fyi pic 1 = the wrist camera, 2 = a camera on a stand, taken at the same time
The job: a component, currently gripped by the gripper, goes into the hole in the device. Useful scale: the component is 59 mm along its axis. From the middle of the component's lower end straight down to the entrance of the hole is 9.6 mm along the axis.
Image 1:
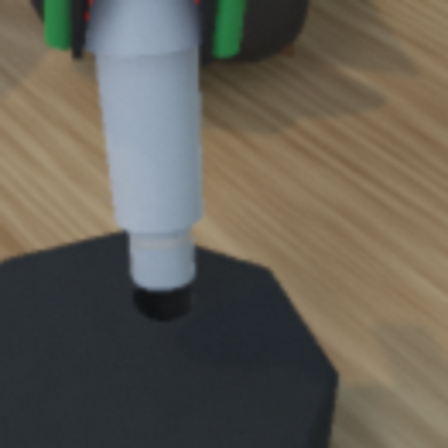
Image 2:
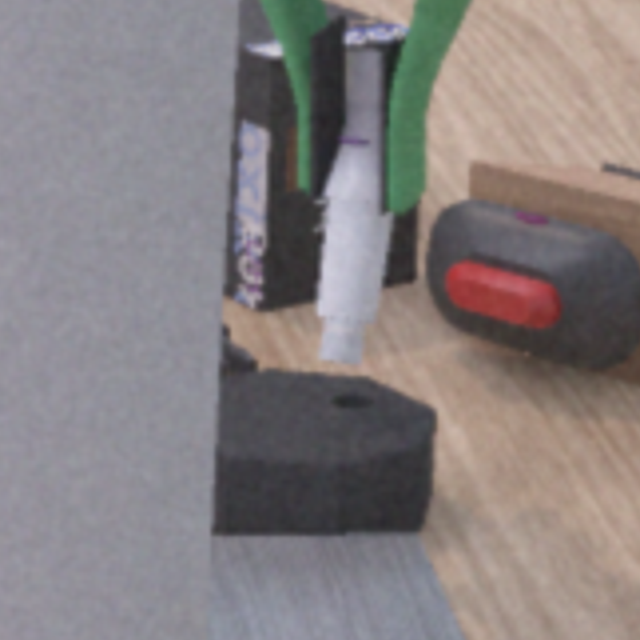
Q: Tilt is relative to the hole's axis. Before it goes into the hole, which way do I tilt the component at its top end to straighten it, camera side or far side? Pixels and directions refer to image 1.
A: Camera side

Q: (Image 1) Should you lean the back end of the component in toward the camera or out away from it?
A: toward

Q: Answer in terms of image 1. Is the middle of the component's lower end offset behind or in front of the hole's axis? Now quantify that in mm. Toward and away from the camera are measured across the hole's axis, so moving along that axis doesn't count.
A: in front, 6 mm

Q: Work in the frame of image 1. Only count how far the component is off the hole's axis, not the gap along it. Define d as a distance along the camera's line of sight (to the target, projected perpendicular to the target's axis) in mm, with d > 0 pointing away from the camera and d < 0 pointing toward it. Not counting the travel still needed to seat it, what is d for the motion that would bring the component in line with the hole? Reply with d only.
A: 6
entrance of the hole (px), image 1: (163, 298)
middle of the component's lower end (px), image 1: (163, 277)
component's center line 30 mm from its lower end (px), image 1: (146, 48)
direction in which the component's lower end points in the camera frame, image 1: [0.08, 0.97, 0.24]
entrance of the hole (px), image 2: (352, 401)
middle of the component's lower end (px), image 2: (339, 362)
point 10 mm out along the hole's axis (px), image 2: (354, 352)
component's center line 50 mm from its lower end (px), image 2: (375, 104)
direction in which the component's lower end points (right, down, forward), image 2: [-0.14, 0.98, -0.13]
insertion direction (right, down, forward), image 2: [-0.04, 0.97, 0.22]
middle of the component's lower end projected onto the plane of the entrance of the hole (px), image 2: (337, 409)
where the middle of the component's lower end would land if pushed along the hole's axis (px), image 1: (163, 329)

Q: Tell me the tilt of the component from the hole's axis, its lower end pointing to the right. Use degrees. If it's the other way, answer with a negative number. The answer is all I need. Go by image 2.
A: -5

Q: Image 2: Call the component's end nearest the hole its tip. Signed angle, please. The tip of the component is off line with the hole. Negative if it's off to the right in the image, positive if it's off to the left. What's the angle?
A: 5°
